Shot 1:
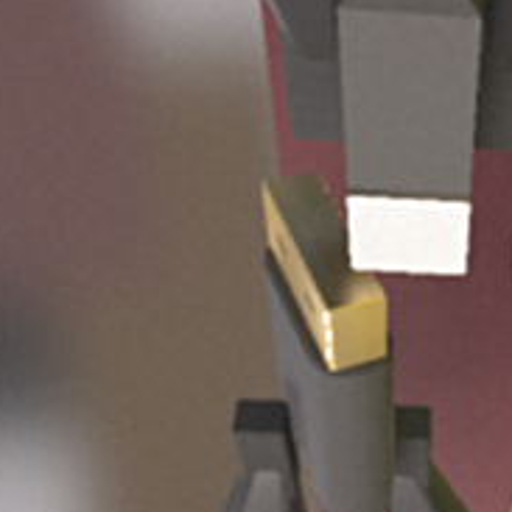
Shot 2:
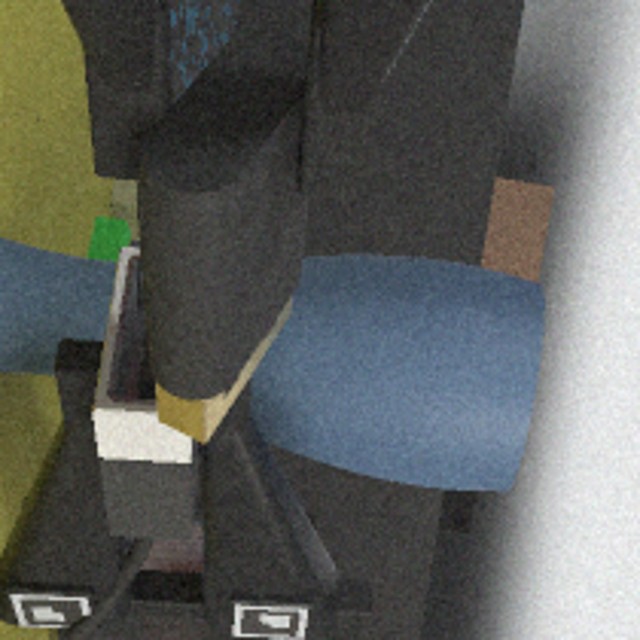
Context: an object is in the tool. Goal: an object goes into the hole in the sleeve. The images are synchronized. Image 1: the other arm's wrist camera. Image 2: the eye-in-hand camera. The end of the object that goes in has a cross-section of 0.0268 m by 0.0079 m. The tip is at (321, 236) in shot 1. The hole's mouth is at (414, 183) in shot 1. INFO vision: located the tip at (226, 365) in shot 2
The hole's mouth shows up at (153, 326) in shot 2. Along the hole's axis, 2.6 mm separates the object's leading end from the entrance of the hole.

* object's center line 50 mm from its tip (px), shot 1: (338, 457)
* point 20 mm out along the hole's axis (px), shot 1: (413, 281)
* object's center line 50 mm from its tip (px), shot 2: (232, 110)
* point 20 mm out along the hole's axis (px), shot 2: (147, 234)
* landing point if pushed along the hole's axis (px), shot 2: (226, 375)
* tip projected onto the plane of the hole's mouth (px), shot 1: (320, 222)

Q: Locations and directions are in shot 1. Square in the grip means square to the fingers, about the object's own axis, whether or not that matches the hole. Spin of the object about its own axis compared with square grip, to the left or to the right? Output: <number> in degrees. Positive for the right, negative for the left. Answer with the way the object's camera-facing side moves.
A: 25

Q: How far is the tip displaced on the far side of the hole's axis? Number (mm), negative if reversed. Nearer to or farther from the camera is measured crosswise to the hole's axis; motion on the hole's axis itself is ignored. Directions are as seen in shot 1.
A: -7.2

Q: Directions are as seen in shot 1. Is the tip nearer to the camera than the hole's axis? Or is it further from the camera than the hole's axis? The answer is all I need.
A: nearer

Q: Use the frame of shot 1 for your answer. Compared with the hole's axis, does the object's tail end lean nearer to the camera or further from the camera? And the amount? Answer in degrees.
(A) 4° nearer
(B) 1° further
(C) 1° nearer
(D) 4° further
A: A

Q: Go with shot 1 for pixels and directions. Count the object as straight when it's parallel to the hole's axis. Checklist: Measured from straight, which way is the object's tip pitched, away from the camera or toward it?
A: The tip is pitched 4° away from the camera.

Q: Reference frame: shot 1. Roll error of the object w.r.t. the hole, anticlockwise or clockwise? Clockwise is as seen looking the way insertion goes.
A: clockwise

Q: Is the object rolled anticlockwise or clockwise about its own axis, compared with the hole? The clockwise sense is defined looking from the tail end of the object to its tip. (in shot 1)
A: clockwise

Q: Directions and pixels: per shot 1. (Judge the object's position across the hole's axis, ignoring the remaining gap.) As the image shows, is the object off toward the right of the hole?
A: No
